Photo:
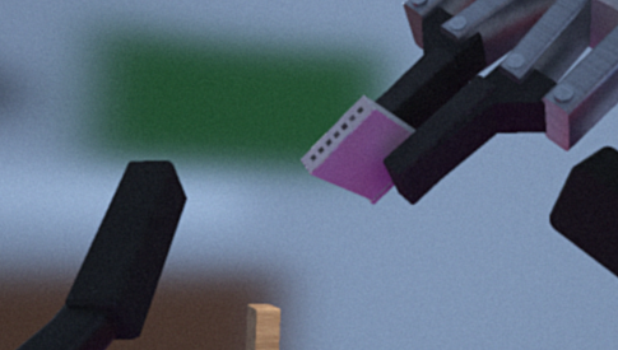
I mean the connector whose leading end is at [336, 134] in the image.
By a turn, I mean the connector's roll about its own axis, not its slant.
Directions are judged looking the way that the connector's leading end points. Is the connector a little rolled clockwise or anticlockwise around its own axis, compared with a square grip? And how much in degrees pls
9° anticlockwise
